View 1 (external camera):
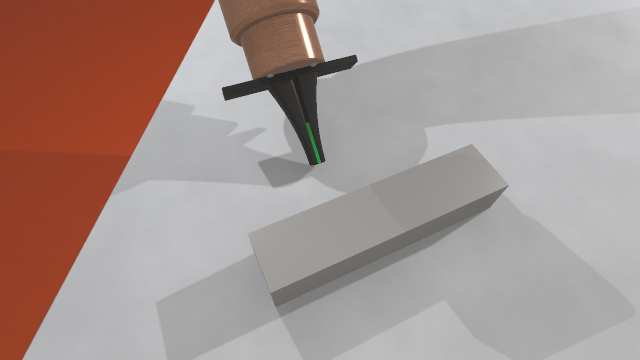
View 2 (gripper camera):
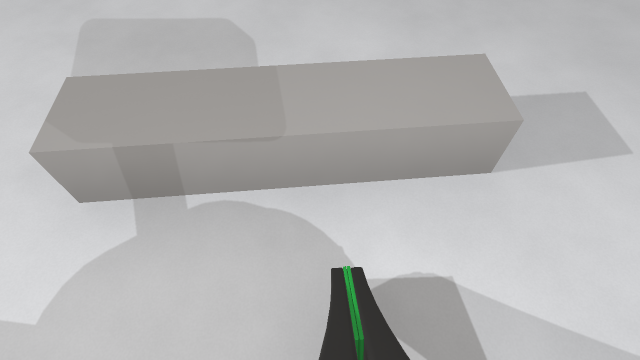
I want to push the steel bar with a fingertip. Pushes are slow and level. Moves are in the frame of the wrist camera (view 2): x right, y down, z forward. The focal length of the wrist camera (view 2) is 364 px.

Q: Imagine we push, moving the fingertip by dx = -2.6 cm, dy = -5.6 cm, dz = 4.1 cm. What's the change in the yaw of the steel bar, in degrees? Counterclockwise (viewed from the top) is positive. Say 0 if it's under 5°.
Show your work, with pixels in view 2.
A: The push goes from (346, 284) to (280, 132).
In view 2, it goes mostly up.
The center of mass is at (286, 126). Projected to the push's height, it's at (287, 139).
The push's line passes through the center of mass.
Pushing up, through the center of mass, slides it with almost no turn.
Answer: 0
